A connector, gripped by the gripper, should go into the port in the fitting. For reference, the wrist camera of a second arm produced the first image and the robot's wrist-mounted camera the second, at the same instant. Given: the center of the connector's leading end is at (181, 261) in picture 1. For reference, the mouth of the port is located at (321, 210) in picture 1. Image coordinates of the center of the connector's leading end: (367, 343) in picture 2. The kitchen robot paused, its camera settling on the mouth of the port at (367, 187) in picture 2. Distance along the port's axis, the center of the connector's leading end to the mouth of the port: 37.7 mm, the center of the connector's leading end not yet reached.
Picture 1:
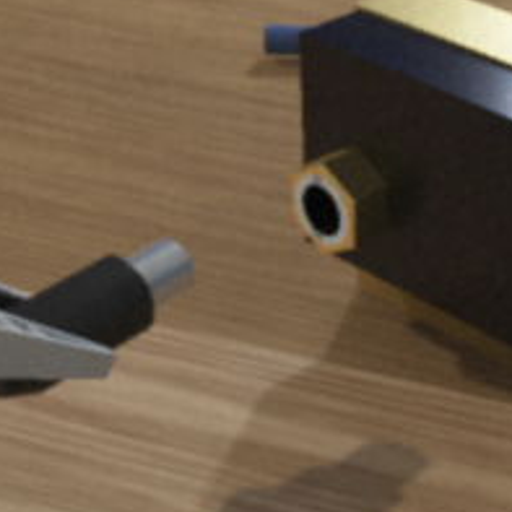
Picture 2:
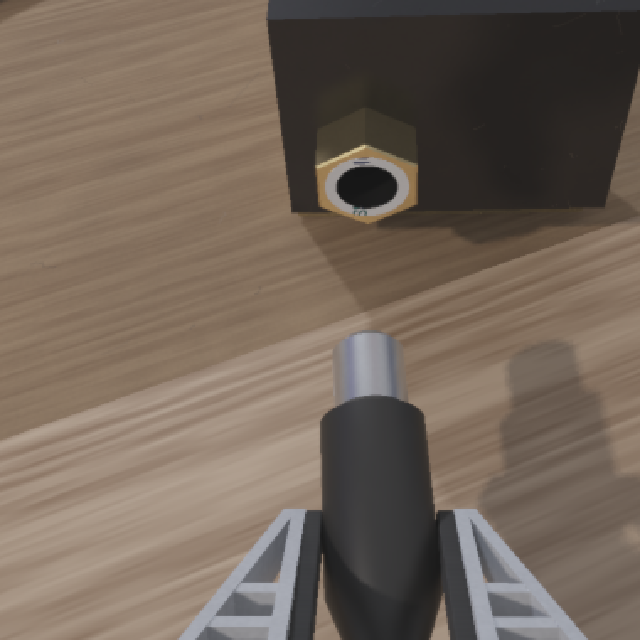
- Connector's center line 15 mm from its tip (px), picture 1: (122, 295)
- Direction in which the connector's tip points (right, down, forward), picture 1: [0.64, -0.49, 0.59]
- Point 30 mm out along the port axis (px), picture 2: (367, 317)
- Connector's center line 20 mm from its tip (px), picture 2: (375, 461)
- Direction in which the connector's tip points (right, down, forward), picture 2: [-0.05, -0.78, 0.63]
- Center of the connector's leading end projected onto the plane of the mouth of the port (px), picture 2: (367, 173)
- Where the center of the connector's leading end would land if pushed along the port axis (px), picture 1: (321, 194)
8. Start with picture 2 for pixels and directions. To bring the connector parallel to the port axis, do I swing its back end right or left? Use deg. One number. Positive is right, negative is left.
-3
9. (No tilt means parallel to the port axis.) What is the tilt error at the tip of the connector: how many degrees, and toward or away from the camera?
2° toward the camera
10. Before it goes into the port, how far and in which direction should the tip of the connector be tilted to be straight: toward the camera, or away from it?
2° away from the camera
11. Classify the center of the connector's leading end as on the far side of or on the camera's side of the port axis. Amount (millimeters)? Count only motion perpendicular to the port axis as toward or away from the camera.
Camera's side, 3.8 mm
